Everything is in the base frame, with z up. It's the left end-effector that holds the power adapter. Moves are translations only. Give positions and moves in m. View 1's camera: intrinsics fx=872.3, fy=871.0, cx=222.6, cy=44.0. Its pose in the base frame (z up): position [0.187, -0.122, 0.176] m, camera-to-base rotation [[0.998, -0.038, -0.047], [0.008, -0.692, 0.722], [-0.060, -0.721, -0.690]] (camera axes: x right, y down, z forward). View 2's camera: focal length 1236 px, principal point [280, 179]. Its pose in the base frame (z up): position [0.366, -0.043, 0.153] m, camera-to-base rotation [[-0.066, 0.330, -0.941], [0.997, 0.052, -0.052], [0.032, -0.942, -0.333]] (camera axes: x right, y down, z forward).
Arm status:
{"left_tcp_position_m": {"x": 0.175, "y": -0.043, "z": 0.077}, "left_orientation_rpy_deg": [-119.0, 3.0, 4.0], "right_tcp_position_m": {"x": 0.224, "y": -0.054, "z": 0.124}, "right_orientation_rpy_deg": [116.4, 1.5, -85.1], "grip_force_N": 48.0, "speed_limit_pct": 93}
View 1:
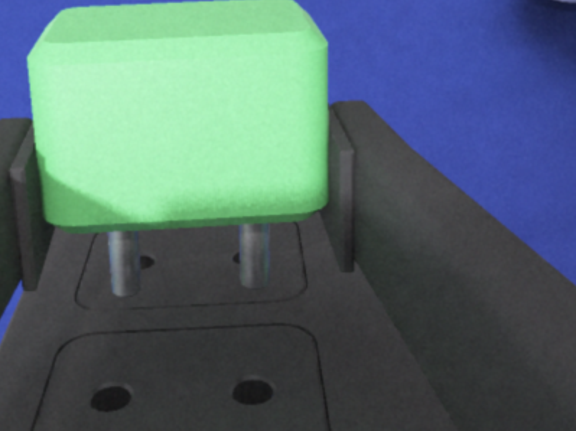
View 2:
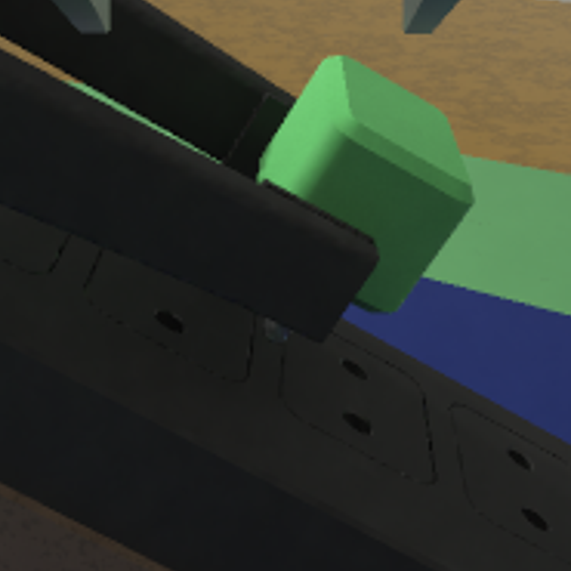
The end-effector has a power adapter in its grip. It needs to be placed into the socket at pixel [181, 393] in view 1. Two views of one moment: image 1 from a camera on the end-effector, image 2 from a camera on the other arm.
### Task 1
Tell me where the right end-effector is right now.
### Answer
{"x": 0.224, "y": -0.054, "z": 0.124}
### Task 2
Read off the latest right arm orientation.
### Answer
[116.4, 1.5, -85.1]
